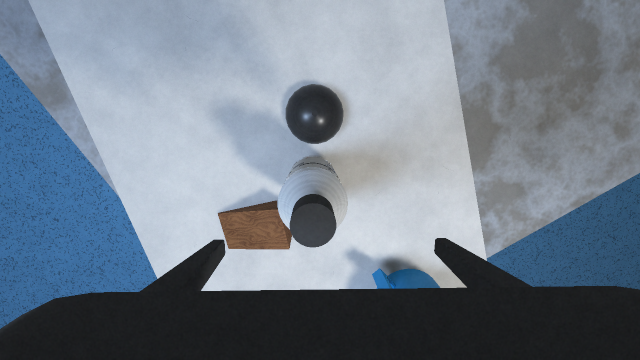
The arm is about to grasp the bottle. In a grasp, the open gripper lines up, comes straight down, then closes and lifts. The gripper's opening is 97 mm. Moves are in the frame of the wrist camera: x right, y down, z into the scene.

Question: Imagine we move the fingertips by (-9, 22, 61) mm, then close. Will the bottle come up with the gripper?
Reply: No
